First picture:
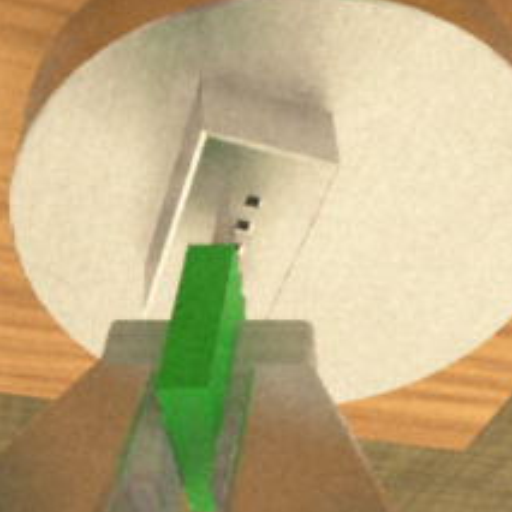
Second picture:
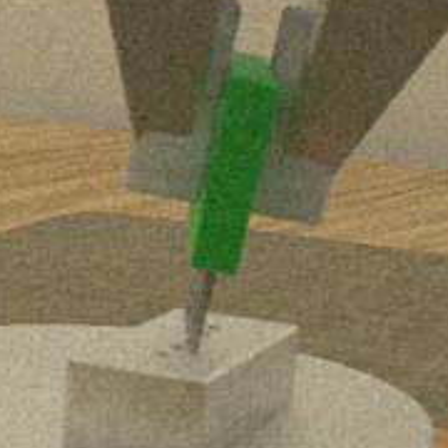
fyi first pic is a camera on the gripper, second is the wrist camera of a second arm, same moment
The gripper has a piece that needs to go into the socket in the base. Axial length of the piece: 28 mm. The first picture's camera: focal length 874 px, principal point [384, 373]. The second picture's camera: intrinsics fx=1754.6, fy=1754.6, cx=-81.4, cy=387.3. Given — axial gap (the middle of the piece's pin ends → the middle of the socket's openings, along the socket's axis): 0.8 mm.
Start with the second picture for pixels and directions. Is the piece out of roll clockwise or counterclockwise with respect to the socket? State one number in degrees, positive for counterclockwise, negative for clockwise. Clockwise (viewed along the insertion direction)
23.3
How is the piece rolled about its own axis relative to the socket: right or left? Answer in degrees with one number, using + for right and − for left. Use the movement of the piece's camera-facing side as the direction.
23.3
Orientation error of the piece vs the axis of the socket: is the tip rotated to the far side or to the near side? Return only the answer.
Far side
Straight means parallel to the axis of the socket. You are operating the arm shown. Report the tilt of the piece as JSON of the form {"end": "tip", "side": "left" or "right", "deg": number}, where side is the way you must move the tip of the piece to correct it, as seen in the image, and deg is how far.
{"end": "tip", "side": "right", "deg": 8.1}
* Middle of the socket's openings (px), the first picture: [234, 249]
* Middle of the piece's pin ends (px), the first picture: [234, 253]
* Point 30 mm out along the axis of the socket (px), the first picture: [245, 478]
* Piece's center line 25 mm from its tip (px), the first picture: [203, 430]
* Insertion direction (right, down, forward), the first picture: [-0.14, -0.79, 0.60]
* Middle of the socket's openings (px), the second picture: [189, 340]
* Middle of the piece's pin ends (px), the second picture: [190, 333]
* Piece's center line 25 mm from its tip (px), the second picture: [243, 96]
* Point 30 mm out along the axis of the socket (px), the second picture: [210, 47]
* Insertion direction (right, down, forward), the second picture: [-0.03, 0.96, 0.26]
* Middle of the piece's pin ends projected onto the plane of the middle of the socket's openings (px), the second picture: [189, 340]
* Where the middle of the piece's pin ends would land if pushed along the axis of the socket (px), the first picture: [234, 248]
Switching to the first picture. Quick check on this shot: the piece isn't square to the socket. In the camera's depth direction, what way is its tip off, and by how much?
Away from the camera, 3.4°
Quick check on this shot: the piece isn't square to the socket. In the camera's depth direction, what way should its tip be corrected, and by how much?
Toward the camera, 3.4°
